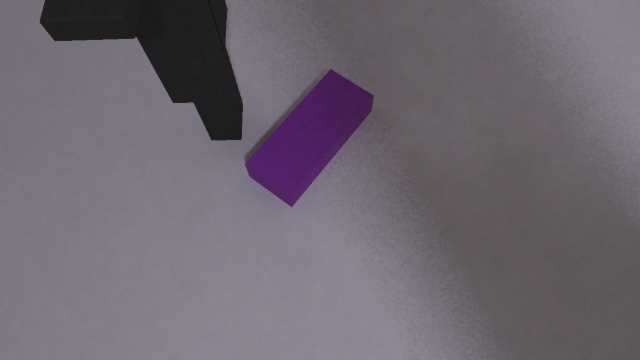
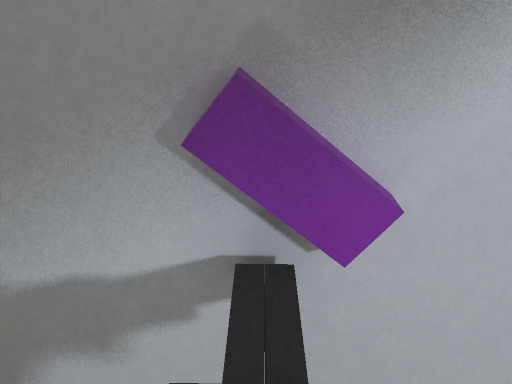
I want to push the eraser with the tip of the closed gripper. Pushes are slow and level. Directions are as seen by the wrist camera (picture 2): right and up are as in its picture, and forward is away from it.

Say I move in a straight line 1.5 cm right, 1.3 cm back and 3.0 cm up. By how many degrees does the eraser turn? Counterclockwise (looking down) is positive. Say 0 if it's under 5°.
33

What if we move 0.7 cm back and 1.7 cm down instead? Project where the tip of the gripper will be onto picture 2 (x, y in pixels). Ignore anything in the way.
[264, 340]
